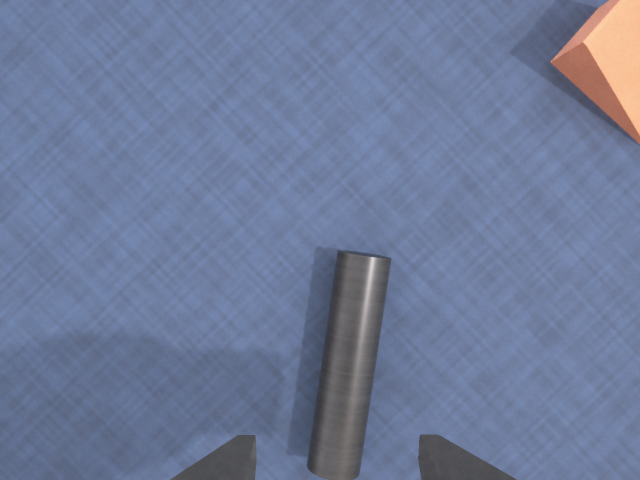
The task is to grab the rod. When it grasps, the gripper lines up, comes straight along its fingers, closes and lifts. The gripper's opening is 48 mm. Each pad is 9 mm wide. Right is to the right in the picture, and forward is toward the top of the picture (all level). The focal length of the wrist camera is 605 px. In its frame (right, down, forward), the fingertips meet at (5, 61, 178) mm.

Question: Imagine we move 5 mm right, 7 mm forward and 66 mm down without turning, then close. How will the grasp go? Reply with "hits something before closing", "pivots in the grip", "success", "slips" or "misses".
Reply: success

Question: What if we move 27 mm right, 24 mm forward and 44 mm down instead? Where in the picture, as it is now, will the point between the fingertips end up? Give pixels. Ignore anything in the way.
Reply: (406, 334)

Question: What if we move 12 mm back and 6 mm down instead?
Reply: (336, 479)
